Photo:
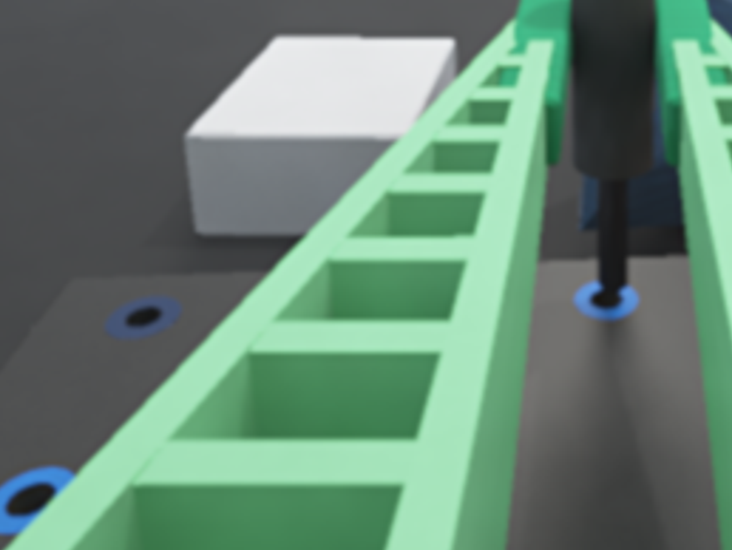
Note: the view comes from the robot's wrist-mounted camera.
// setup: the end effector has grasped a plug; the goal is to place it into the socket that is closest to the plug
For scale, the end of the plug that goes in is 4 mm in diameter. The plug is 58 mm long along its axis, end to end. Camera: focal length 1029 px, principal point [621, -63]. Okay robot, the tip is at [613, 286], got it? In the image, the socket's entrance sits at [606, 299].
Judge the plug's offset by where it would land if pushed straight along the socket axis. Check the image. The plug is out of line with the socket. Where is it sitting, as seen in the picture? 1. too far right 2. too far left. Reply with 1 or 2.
1
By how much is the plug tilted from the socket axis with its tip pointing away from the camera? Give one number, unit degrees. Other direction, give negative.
0
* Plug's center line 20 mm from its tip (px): [613, 145]
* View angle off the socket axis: 55 degrees
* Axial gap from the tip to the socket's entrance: 1.9 mm
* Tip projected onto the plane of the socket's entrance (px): [613, 299]
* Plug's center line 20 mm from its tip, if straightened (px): [613, 145]
